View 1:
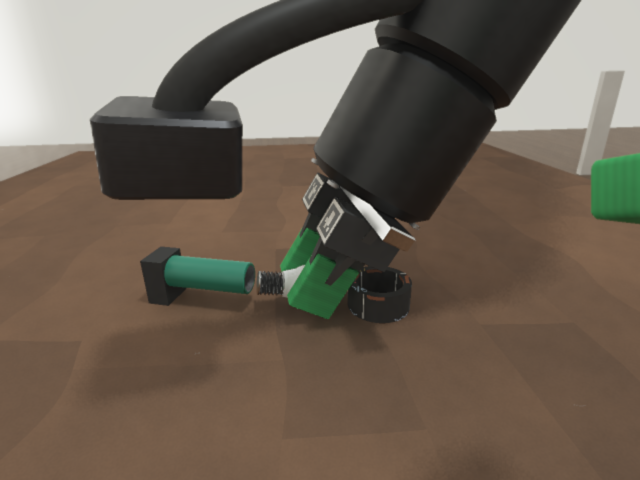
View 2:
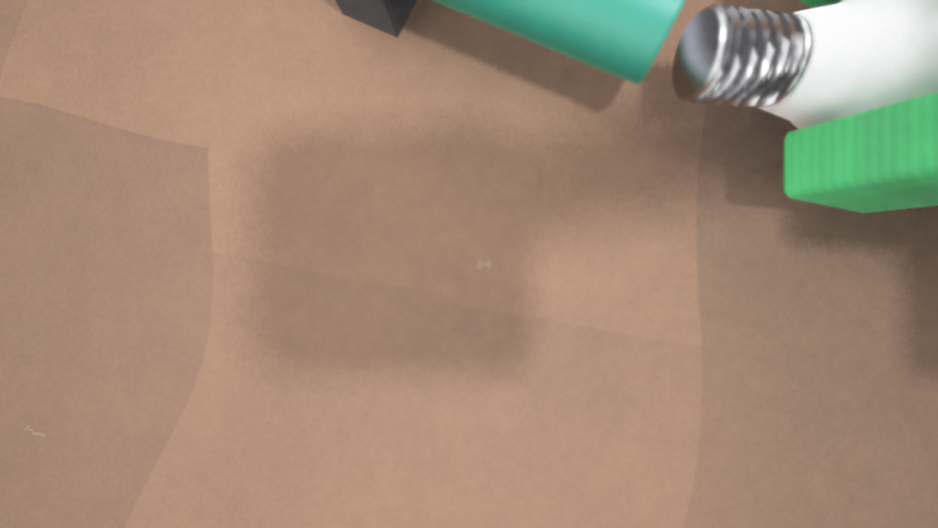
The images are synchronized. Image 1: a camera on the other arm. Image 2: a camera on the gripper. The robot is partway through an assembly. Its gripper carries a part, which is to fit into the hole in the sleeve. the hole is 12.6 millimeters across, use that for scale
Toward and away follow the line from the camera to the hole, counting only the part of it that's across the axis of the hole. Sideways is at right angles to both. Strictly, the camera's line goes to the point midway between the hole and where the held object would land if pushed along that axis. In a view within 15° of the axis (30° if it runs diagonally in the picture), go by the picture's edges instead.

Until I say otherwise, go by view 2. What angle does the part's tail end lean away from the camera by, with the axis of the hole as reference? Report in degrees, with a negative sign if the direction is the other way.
+23.0
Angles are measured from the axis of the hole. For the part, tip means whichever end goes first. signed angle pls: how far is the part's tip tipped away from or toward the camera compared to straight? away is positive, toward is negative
-23.0°
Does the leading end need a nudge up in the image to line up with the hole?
Yes
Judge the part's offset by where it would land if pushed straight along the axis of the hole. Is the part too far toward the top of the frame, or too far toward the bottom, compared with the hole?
Too far toward the bottom
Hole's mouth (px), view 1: [249, 278]
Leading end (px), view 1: [257, 282]
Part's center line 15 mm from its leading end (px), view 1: [288, 283]
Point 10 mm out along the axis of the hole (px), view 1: [269, 280]
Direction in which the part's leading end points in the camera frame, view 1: [-0.97, -0.07, -0.24]
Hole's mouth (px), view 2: [669, 26]
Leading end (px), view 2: [694, 55]
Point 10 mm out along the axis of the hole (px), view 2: [742, 55]
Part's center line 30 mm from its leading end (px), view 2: [898, 73]
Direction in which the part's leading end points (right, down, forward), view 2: [-1.00, -0.04, -0.09]
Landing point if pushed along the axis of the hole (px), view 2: [661, 42]
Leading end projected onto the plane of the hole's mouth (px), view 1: [248, 281]
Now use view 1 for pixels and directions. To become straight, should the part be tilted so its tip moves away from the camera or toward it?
It should be tilted so its tip moves away from the camera.
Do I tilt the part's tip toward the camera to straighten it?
No.
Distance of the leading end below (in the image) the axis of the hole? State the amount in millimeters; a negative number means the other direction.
+2
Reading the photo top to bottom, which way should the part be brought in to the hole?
Toward the top
